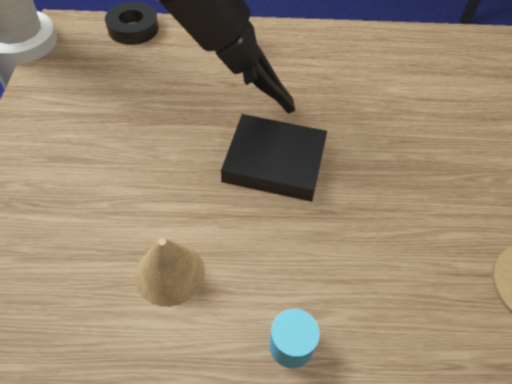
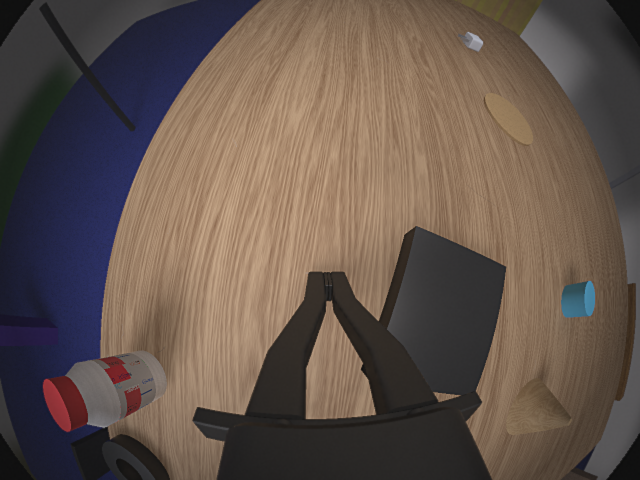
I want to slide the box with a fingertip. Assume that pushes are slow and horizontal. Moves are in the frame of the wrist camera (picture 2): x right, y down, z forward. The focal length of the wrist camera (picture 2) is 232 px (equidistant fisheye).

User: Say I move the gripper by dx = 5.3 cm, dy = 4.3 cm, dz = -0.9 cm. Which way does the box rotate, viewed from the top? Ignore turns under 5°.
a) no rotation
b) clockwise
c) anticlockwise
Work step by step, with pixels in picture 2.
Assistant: The push goes from (326, 279) to (409, 344).
In picture 2, it goes mostly right.
The center of mass is at (444, 318).
The push's line passes below the center of mass.
Pushing right, below the center of mass, turns it counterclockwise.
Answer: c

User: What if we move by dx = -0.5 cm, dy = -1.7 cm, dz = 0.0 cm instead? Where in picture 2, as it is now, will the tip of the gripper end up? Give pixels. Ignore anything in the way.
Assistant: (317, 251)

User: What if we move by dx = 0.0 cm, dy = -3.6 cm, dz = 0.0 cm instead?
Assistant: (326, 220)

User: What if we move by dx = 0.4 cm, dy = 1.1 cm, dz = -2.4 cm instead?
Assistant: (335, 307)
